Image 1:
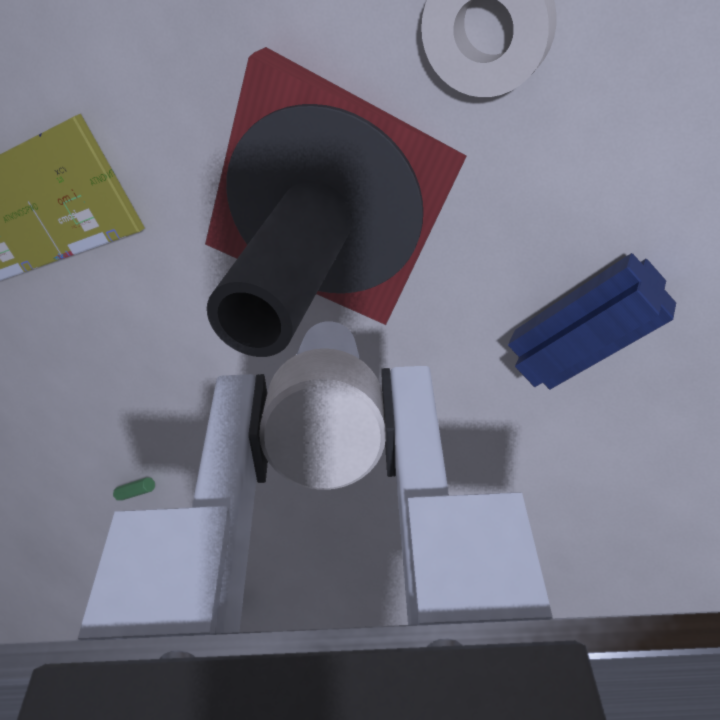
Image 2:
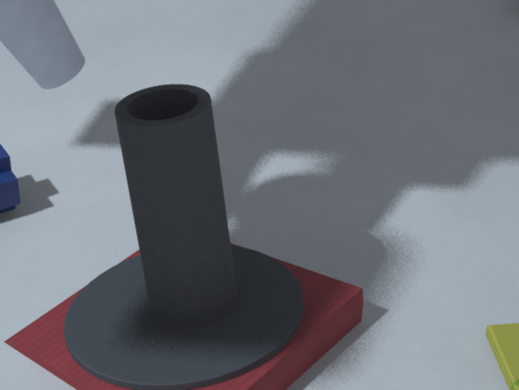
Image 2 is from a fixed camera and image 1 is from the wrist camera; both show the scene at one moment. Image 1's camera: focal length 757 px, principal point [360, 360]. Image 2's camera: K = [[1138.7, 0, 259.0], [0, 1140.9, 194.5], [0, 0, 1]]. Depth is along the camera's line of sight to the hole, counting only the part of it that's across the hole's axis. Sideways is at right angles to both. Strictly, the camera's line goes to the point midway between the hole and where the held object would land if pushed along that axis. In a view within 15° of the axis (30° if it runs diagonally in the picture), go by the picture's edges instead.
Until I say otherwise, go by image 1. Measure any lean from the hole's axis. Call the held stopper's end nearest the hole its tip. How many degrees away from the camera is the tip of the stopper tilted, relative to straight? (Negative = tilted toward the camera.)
21°
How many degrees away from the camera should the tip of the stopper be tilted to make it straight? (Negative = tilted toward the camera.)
-21°
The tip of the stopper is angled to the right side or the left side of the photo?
It is angled to the left side.
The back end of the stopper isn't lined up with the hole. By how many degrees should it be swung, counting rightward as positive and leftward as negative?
-6°
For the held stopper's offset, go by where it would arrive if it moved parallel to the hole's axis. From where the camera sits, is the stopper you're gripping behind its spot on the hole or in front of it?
In front
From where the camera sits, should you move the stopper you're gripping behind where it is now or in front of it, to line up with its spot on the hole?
Behind
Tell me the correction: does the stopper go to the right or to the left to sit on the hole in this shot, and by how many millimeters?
To the left, 20.1 millimeters
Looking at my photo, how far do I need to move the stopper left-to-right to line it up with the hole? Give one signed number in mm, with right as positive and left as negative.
-20.1 mm
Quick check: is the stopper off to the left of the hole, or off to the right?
It's off to the right.
